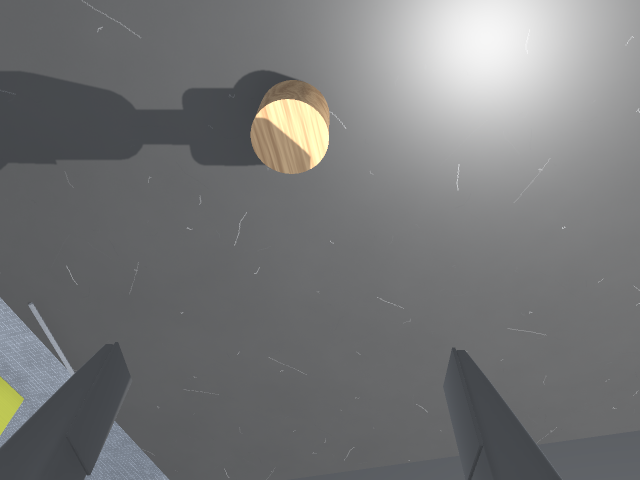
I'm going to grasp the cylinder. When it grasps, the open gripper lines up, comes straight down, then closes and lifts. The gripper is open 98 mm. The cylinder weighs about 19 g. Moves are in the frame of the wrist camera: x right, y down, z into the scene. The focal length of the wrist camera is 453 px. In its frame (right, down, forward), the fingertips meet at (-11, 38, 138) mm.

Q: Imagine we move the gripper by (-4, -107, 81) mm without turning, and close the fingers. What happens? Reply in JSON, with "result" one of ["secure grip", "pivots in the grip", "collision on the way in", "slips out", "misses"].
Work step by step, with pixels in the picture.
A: Open fingertips: (188, 96) and (390, 97)
Their height above the table: 11 mm
Way in: clear.
The fingers overlap it by 20 mm from their tips.
Width at the pads: 34 mm
Once gripped, the pads press on it about 15° from head-on.
Weight: about 19 g
Center of mass: (292, 126), 12 mm horizontally from the middle of where it's gripped
The pads can hold that.
Answer: {"result": "secure grip"}

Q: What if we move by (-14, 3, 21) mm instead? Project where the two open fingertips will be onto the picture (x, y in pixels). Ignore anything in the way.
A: (111, 354) and (389, 359)
